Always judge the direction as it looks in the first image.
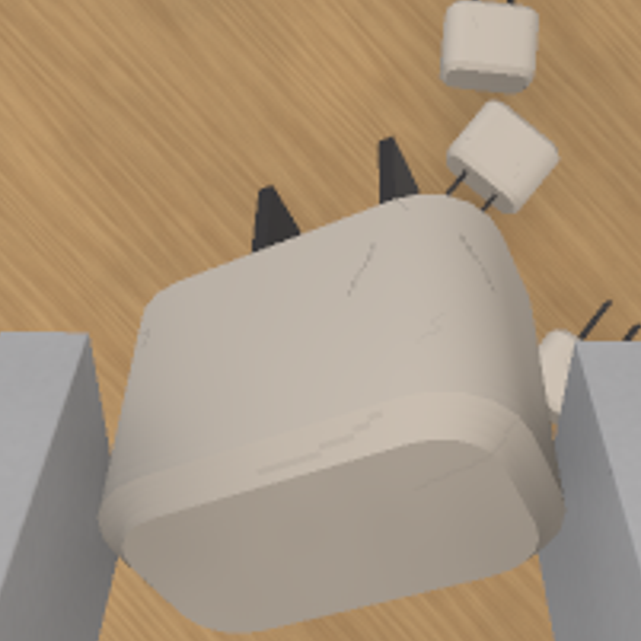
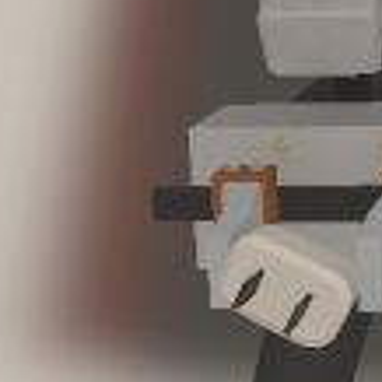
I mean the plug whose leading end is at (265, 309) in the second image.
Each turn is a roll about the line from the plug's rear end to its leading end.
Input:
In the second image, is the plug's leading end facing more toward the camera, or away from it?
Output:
toward

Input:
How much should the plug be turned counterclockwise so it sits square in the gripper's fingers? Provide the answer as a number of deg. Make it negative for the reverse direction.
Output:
-26.1
